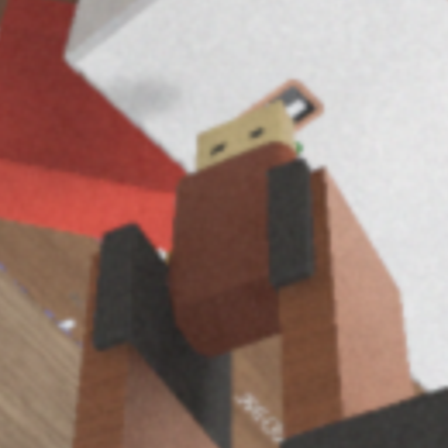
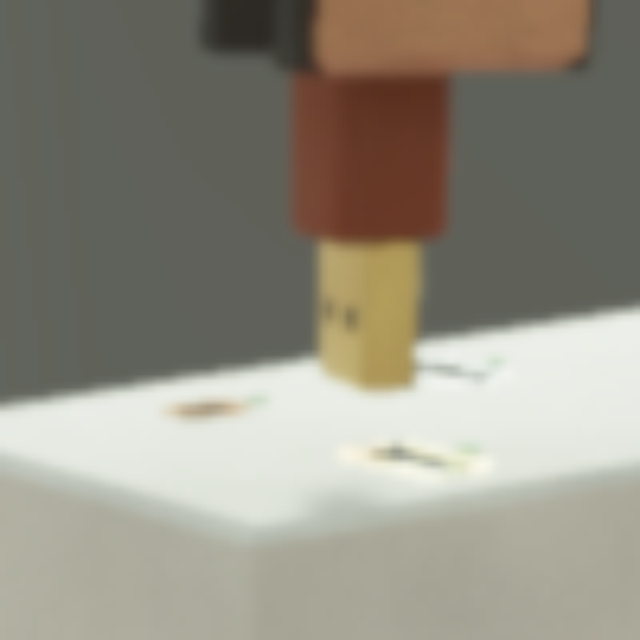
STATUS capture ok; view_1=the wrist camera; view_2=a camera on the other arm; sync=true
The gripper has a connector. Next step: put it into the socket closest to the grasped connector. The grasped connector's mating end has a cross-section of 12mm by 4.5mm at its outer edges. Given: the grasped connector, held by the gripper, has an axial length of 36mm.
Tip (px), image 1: (245, 129)
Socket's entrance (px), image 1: (270, 121)
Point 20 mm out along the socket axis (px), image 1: (268, 213)
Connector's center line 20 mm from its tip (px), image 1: (243, 225)
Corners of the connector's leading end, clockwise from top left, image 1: (196, 133), (280, 98), (295, 125), (212, 158)
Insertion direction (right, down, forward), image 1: [0.03, -0.65, 0.76]
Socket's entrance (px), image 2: (414, 460)
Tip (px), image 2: (366, 382)
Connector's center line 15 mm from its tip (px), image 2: (368, 195)
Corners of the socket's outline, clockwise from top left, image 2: (346, 454), (397, 445), (484, 466), (431, 475)
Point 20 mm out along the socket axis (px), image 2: (416, 215)
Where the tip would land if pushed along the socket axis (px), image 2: (366, 468)
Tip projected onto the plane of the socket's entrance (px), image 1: (247, 99)
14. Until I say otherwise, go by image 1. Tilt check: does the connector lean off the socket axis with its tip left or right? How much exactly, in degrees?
0.7 deg left
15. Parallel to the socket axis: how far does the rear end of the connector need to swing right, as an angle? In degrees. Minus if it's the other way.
-0.7
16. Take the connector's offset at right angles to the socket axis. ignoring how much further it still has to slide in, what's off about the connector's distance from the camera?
it's too close
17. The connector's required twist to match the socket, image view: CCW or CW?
CCW
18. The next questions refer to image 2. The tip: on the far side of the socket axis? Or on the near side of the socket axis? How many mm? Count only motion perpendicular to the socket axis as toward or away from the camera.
3 mm to the near side
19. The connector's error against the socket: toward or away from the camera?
Toward
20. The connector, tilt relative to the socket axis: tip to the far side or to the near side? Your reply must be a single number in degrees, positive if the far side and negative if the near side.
-0.7
